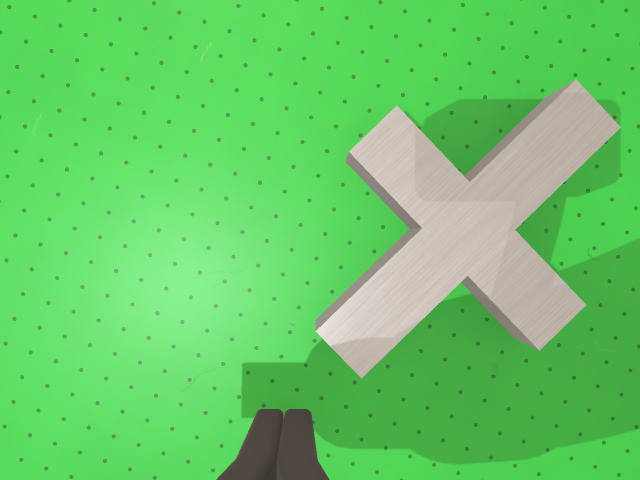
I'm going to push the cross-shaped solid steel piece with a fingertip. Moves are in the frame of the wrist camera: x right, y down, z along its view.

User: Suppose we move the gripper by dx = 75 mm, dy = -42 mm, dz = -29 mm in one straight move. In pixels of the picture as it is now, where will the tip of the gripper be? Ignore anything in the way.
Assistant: (534, 329)

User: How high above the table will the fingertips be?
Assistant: 43 mm

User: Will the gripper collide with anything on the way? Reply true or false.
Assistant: false
